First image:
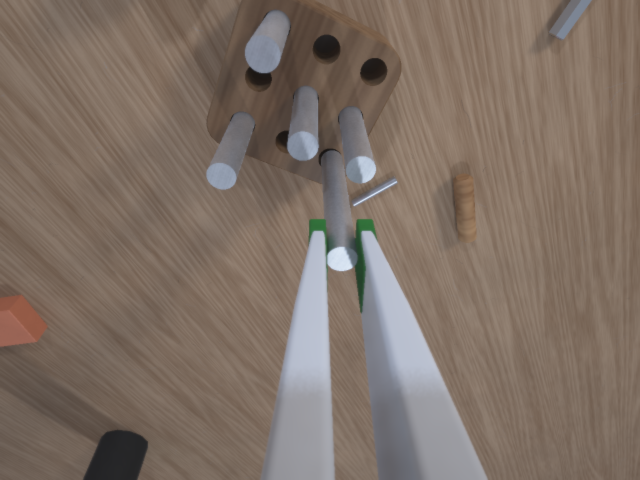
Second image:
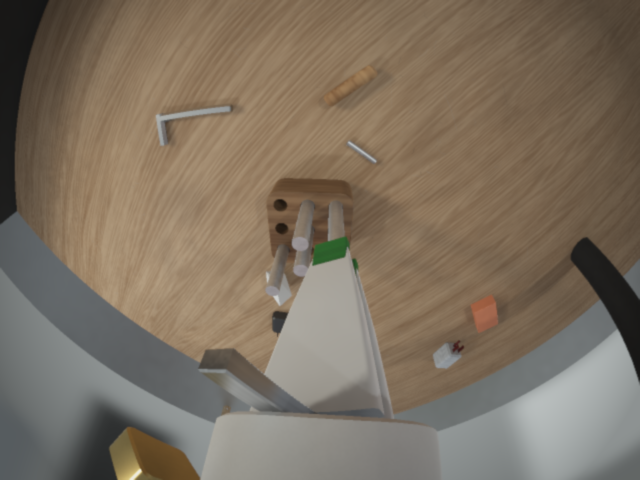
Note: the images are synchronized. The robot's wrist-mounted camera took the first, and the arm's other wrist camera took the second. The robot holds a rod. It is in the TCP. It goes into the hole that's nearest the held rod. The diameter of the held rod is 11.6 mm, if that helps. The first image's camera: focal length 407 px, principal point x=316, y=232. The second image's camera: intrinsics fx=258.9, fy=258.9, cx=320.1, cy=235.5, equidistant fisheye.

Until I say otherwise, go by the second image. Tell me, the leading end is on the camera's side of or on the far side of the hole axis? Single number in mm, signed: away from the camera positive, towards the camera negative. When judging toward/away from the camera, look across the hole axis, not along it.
-1
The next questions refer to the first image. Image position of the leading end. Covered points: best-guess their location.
x=331, y=160
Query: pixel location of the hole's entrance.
x=330, y=159
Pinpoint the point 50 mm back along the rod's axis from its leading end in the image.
x=337, y=211
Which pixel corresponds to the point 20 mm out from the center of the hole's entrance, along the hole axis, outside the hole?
x=331, y=177
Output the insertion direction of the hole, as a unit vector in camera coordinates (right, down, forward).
[0.00, -0.58, 0.82]
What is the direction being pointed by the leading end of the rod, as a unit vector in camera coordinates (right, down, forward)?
[-0.02, -0.59, 0.81]
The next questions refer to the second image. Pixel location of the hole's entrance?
x=335, y=207
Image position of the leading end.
x=335, y=206
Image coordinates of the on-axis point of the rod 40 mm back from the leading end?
x=336, y=230
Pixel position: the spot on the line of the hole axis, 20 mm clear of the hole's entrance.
x=335, y=218
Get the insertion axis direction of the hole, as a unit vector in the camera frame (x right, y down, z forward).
[0.05, -0.55, 0.83]
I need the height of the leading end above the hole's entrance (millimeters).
0 mm
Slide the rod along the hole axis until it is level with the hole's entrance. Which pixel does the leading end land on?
x=335, y=206
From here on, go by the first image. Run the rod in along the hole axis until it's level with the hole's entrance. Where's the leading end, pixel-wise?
x=331, y=160
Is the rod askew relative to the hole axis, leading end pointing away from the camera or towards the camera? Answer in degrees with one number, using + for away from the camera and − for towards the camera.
-1
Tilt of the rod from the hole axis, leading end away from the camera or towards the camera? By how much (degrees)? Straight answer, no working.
Towards, 1°
